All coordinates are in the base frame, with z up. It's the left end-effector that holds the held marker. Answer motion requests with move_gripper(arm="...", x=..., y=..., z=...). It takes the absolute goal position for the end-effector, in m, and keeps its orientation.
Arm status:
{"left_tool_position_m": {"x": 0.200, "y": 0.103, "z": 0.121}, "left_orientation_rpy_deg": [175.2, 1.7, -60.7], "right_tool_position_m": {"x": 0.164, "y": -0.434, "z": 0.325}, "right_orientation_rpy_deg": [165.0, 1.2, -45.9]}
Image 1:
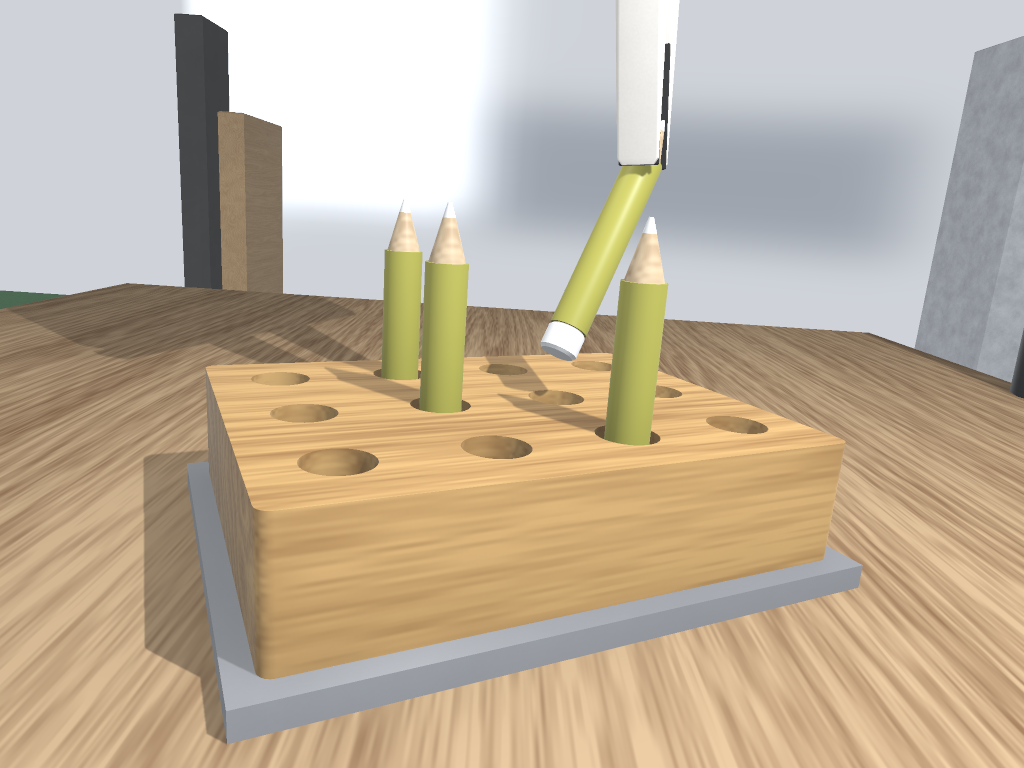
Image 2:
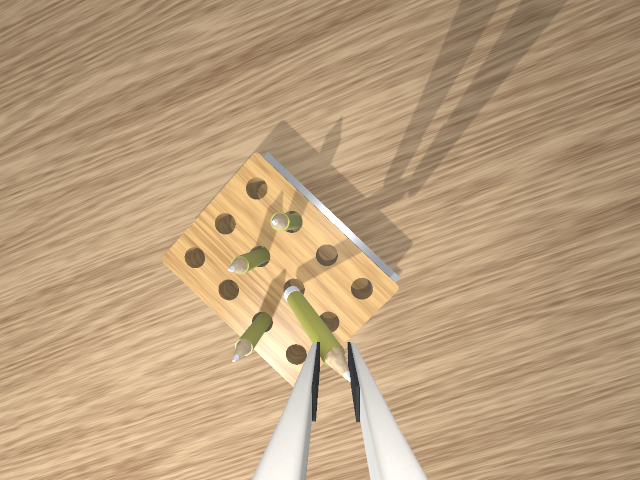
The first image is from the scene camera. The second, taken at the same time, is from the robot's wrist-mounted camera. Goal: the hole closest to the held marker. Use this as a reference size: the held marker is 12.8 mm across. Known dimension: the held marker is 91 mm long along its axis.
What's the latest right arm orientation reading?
[165.0, 1.2, -45.9]
